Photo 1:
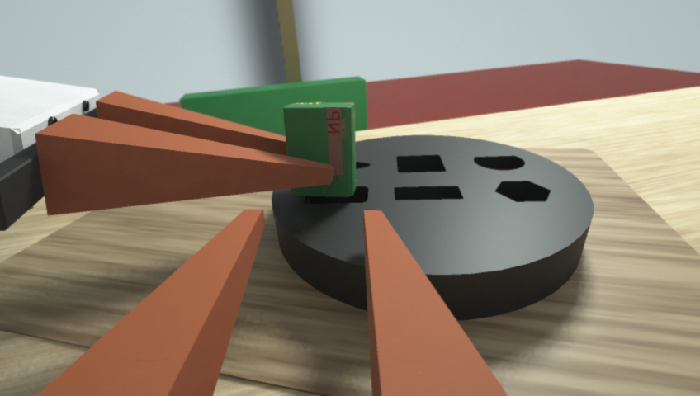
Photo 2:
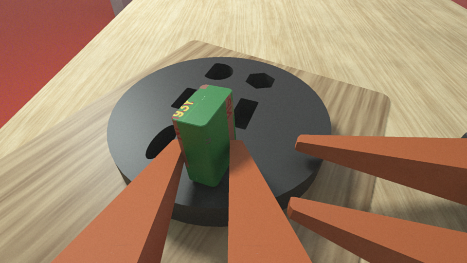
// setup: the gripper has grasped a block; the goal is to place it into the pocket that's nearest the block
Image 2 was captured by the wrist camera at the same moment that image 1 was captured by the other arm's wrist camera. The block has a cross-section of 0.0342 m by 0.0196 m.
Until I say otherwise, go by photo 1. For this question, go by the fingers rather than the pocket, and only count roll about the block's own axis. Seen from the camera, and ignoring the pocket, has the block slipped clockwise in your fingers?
Yes
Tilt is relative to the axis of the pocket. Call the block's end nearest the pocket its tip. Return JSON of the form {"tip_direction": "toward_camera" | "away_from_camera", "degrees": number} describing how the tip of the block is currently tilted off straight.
{"tip_direction": "toward_camera", "degrees": 5}
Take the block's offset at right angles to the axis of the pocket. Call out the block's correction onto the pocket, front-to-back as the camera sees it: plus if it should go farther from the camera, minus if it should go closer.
-1.4 mm
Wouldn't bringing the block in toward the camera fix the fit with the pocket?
Yes
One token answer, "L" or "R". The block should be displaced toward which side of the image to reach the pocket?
R
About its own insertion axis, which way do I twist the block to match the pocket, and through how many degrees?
Counterclockwise, through 3 degrees.
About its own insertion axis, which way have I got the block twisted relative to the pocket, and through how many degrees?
Clockwise, through 3 degrees.
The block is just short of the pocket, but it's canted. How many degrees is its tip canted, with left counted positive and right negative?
+3°
